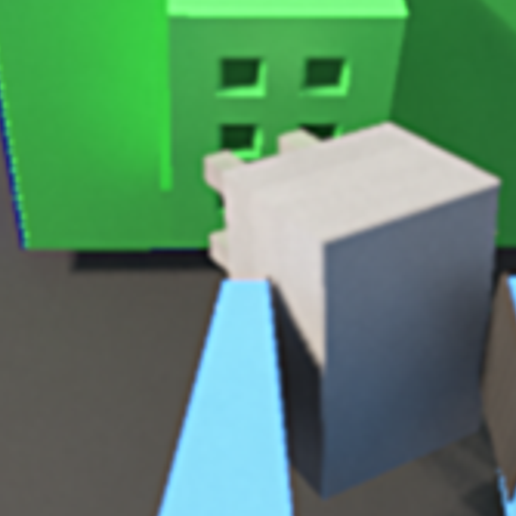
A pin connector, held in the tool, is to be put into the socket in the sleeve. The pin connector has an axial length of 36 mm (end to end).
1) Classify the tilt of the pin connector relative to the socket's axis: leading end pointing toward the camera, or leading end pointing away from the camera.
away
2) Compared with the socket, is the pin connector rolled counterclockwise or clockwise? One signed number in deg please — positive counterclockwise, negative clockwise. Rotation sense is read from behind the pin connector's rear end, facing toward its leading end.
0
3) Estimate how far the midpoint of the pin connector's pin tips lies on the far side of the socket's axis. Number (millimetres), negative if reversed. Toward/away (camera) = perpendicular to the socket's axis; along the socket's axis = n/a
+4.9
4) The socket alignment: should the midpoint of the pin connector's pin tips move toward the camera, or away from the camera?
toward
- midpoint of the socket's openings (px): [277, 140]
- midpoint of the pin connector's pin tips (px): [258, 230]
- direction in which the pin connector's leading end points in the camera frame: [-0.49, -0.42, 0.77]
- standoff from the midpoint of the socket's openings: 13.8 mm
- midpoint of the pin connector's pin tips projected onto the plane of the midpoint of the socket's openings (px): [253, 166]
